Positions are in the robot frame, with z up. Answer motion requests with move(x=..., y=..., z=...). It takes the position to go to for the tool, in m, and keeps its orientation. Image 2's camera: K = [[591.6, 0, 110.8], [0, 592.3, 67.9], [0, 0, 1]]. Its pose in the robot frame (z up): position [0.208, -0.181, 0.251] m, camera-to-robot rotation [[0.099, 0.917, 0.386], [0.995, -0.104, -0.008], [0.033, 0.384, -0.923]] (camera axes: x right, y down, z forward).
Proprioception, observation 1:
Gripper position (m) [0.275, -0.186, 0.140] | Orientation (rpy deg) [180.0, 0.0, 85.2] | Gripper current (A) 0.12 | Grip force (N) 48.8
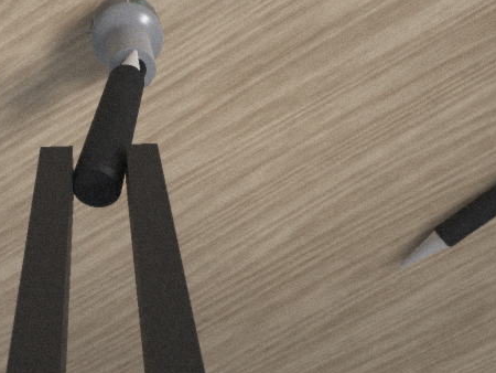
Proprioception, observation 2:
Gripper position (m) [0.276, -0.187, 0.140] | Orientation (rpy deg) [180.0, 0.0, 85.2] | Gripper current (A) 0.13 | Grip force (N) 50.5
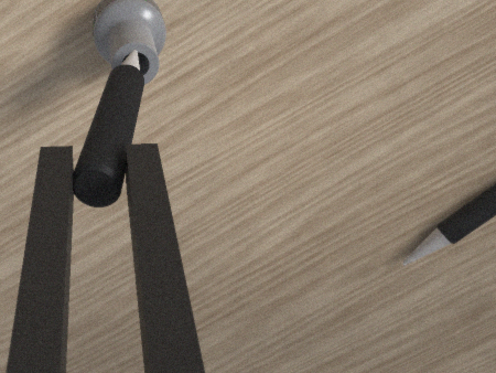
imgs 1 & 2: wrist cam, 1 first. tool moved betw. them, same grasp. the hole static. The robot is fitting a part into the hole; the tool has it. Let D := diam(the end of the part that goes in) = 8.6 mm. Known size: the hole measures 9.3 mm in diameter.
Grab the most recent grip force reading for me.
50.5 N

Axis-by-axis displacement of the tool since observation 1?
[0.001, -0.001, 0.000]

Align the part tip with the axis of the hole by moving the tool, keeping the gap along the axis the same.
move(x=0.281, y=-0.187, z=0.140)
